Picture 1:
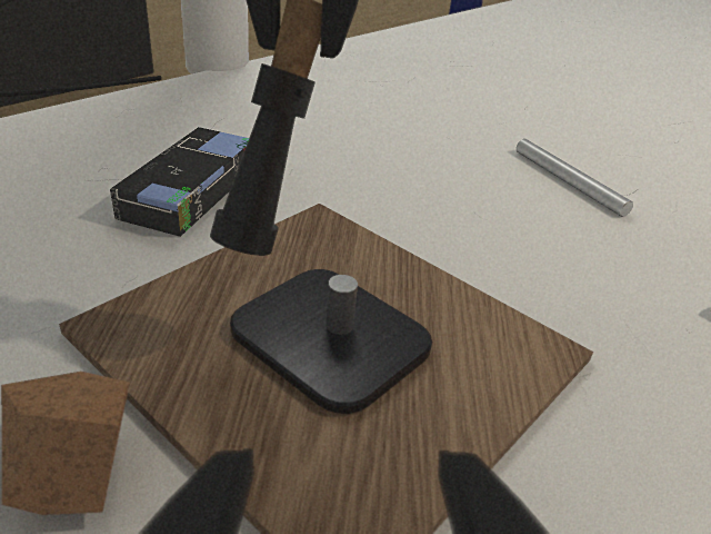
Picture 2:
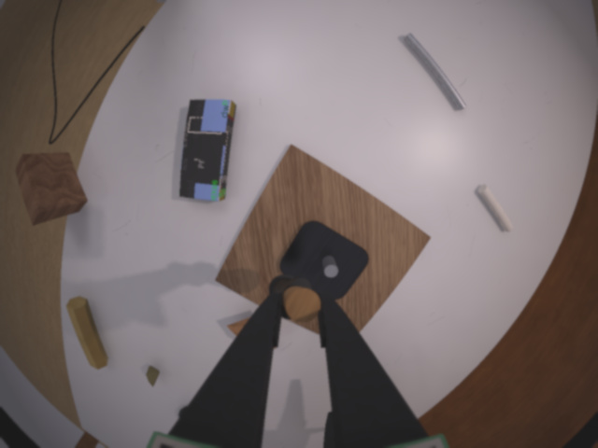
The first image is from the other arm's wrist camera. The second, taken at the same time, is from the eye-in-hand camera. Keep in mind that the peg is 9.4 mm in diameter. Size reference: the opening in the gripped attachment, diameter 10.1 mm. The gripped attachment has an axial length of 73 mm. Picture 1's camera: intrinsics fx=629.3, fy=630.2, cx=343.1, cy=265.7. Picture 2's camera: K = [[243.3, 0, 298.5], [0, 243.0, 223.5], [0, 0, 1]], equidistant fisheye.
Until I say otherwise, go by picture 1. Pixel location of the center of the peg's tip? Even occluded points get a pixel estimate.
(343, 283)
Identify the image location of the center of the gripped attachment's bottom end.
(240, 244)
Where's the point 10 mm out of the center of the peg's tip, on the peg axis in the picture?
(345, 257)
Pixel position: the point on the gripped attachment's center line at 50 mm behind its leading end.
(286, 83)
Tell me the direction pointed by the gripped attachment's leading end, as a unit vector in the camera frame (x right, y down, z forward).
[-0.30, 0.93, 0.22]
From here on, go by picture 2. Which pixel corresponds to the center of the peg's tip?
(331, 271)
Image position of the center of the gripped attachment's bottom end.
(283, 289)
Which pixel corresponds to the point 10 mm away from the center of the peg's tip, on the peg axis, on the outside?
(333, 277)
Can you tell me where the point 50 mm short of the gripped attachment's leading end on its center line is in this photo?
(294, 298)
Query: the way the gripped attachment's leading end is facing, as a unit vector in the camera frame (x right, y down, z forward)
[-0.16, 0.19, 0.97]
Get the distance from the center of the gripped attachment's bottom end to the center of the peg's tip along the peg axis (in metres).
0.013 m
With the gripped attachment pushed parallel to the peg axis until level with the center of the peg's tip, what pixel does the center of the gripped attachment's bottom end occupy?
(284, 280)
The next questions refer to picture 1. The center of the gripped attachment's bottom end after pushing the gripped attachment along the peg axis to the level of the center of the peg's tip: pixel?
(241, 278)
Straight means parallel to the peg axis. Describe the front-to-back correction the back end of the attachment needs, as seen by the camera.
Leaning toward the camera
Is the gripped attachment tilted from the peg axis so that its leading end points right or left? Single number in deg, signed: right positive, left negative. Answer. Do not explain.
-15
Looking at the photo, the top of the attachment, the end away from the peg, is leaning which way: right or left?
right
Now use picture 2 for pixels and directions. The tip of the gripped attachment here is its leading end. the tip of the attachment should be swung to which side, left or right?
right
